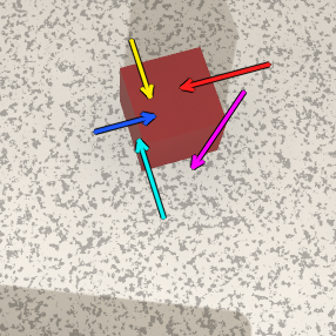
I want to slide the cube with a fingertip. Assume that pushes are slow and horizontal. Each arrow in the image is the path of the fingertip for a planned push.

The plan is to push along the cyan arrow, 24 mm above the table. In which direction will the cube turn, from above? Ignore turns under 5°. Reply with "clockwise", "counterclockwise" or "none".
clockwise
